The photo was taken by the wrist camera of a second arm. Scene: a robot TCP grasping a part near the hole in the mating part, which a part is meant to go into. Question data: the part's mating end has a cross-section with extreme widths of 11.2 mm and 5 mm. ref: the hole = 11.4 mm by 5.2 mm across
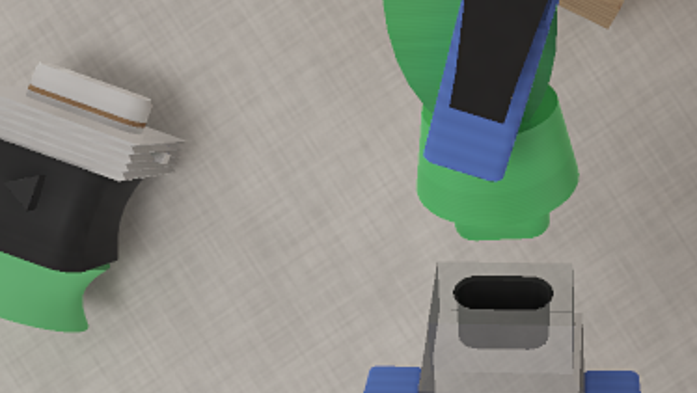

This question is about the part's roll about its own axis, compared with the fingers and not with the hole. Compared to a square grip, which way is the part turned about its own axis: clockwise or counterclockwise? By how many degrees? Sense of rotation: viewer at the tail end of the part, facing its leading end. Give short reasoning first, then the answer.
Across its leading end, its midline runs from [458, 229] to [547, 225]
Square in the fingers, that would run from [459, 225] to [547, 228]
So it's rolled about 8° counterclockwise
Answer: counterclockwise, 8°
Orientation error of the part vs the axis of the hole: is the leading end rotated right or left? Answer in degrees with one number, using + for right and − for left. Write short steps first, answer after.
Leading end at [502, 227]
10 mm back along its center line: [495, 156]
If it were straight, that would be at [502, 156]
The difference has a component of 6.9 px left
At about 8.93 px/mm, that's 6.9 / 8.93 = 0.8 mm
Its tail end leans asin(0.8 / 10) = 5° that way, so its leading end points right
Answer: +5
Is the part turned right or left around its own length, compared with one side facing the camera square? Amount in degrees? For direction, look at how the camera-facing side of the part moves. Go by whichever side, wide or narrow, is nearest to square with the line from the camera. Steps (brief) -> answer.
Across its leading end, its midline runs from [458, 229] to [547, 225]
Square to the camera, that would run from [458, 232] to [547, 222]
So it's rolled about 7° left
Answer: left, 7°
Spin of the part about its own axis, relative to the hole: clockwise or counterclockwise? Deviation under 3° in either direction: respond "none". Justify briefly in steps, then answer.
Across its leading end, its midline runs from [458, 229] to [547, 225]
Matched to the hole, that would run from [458, 229] to [547, 225]
So it's rolled about 0°
Answer: none
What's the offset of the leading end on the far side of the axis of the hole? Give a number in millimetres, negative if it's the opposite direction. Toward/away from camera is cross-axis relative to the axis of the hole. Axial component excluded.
0.0
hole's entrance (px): [503, 292]
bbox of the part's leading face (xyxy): [458, 213, 547, 240]
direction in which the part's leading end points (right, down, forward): [0.07, 0.86, 0.51]
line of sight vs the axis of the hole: 48°
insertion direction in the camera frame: [-0.01, 0.85, 0.52]
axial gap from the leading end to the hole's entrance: 10.1 mm
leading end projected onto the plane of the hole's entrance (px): [503, 292]
